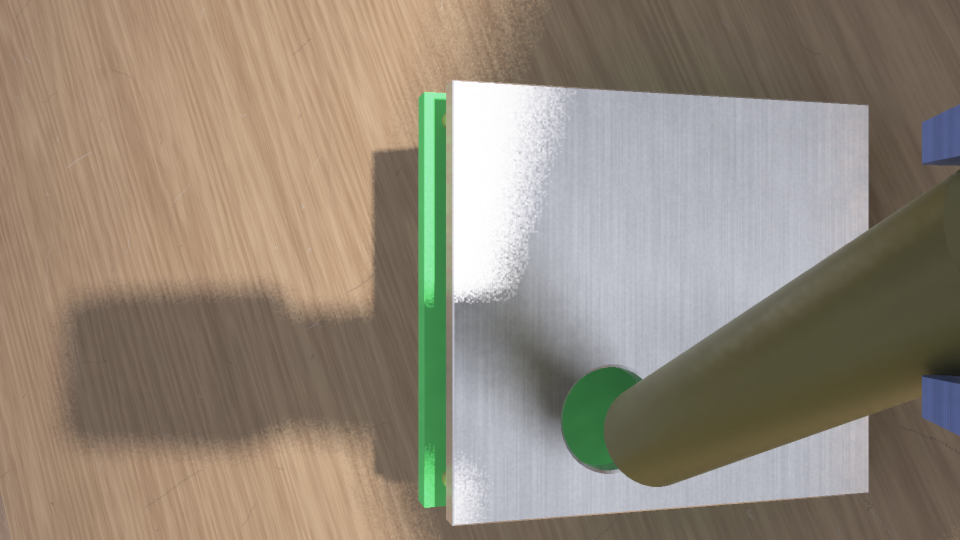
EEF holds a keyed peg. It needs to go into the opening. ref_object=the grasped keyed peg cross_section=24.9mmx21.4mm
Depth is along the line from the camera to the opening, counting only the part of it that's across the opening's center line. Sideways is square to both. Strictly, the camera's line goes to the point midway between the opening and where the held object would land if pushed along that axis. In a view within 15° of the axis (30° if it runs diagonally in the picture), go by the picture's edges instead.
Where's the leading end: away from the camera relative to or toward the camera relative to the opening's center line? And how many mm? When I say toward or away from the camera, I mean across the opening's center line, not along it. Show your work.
Leading end at x=650, y=436, opening at x=611, y=419
Gap along the axis ≈ 22.3 mm
Pushed straight in, it lands at x=607, y=419
Its miss has a component of 4.3 px toward the camera
Scale that way ≈ 3.91 px/mm
Offset = 4.3 / 3.91 = 1.1 mm
So: toward, 1.1 mm
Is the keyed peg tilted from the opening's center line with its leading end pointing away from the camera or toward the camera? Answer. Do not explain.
away
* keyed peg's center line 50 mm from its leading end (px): x=767, y=377
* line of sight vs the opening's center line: 26 degrees
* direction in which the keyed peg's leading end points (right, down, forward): [-0.21, 0.36, 0.91]
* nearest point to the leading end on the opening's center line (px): x=655, y=435
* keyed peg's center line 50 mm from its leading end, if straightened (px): x=792, y=491
